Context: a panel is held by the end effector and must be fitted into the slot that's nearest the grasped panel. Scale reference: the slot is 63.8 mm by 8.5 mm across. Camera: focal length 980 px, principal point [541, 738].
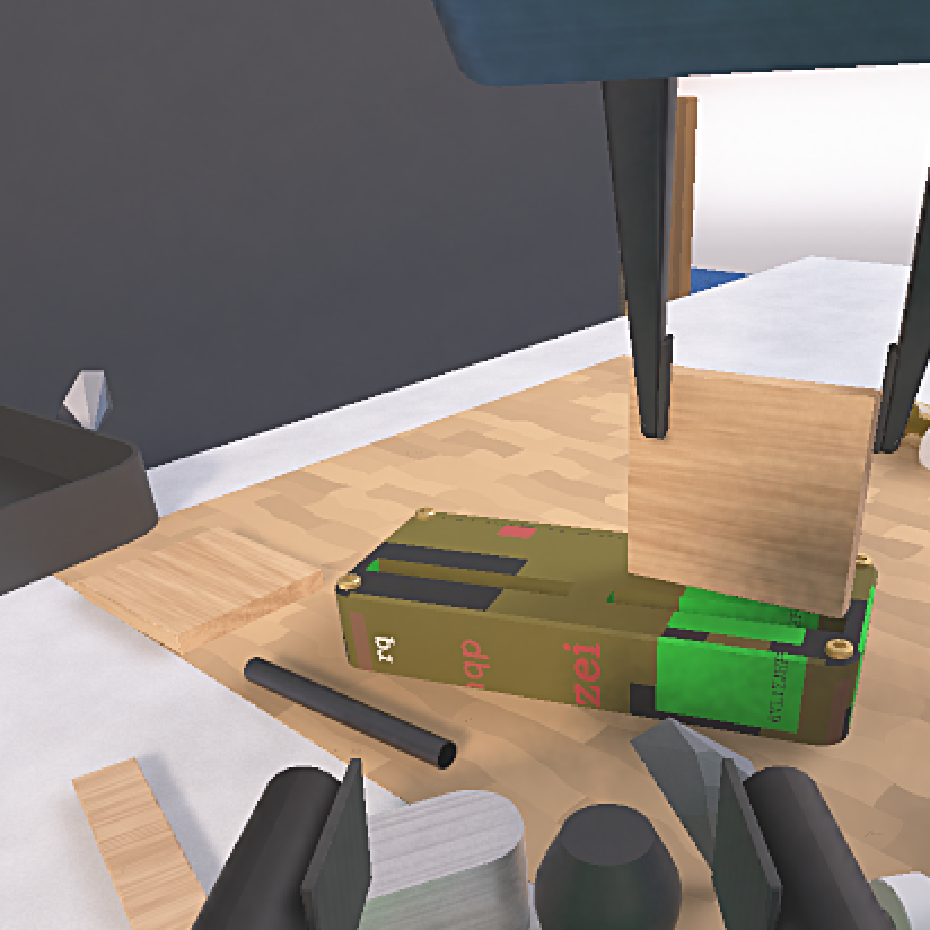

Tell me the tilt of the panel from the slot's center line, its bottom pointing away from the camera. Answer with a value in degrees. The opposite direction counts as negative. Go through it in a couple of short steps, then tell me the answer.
Bottom at [733, 590]
50 mm back along its center line: [747, 407]
If it were straight, that would be at [747, 407]
The difference has a component of 0.0 px further from the camera
At about 1.27 px/mm, that's 0.0 / 1.27 = 0.0 mm
Its back end leans asin(0.0 / 50) = 0° that way
Final answer: 0
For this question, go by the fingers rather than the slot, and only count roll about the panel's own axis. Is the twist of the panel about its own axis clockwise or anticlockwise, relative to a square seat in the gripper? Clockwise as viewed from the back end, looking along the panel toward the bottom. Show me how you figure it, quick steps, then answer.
Across its bottom, its midline runs from [632, 568] to [845, 614]
Square in the fingers, that would run from [622, 580] to [850, 599]
So it's rolled about 15° clockwise
Final answer: Clockwise
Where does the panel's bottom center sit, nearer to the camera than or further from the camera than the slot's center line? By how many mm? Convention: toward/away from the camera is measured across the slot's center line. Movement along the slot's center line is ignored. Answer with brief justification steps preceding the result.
Bottom at [733, 590], slot at [723, 609]
Gap along the axis ≈ 0.7 mm
Pushed straight in, it lands at [733, 592]
Its miss has a component of 17.7 px further from the camera
Scale that way ≈ 1.72 px/mm
Offset = 17.7 / 1.72 = 10.3 mm
Final answer: Further, 10.3 mm
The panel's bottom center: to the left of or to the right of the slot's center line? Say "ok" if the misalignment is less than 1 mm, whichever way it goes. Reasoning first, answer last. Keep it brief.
Bottom at [733, 590], slot at [723, 609]
Gap along the axis ≈ 0.7 mm
Pushed straight in, it lands at [733, 592]
Its miss has a component of 8.5 px to the right
Scale that way ≈ 3.72 px/mm
Offset = 8.5 / 3.72 = 2.3 mm
Final answer: Right
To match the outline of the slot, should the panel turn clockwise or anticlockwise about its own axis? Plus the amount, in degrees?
Anticlockwise, 11 degrees
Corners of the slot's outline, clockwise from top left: [614, 588], [847, 617], [844, 633], [605, 601]
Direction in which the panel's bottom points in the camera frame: [0.04, 0.81, 0.58]
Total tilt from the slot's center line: 0 degrees
